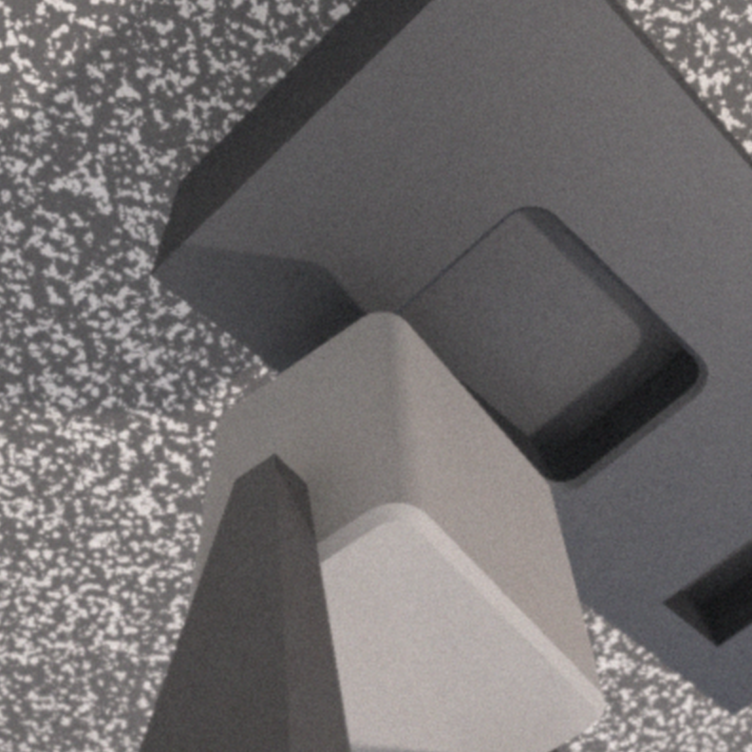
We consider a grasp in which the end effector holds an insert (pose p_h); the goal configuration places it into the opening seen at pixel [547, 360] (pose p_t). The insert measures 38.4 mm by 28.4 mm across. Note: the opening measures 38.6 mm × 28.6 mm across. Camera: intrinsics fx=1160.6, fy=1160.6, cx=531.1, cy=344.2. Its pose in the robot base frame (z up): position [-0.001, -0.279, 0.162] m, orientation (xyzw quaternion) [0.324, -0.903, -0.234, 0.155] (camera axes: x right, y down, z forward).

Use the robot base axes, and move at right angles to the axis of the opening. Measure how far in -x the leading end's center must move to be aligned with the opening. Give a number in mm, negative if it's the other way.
12
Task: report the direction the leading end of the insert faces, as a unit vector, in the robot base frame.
[-0.01, 0.04, -1.00]
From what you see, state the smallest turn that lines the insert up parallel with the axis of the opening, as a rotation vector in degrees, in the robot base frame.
[-2, -1, 0]
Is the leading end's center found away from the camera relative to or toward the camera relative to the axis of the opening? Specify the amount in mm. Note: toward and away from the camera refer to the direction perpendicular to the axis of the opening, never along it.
Away, 5 mm
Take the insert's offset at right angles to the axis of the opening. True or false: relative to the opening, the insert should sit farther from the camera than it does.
False
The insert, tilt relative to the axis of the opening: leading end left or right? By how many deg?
Left, 1.0°
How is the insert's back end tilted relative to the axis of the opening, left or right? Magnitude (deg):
Right, 1.0°
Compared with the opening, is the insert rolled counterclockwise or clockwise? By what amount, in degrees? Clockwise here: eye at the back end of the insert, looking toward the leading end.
Clockwise, 8.2°
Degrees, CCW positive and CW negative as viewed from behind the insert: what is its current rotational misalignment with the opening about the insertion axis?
-8.2°
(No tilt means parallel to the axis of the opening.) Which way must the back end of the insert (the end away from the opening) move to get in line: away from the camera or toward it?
Away from the camera
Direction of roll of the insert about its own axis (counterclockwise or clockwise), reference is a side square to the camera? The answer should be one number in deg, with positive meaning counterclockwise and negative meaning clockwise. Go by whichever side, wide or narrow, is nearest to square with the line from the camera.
34.3
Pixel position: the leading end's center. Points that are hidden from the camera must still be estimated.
[390, 459]
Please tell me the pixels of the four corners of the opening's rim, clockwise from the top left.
[372, 341], [531, 201], [712, 377], [561, 495]
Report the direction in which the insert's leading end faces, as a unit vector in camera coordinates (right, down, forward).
[-0.14, -0.49, 0.86]
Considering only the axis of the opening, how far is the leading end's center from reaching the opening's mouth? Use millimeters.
11 mm
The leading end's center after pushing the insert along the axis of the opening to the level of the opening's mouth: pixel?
[388, 412]
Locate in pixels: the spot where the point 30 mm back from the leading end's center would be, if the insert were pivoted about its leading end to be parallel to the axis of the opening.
[397, 626]
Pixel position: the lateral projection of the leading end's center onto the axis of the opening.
[559, 404]
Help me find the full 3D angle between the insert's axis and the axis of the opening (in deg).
2.2°
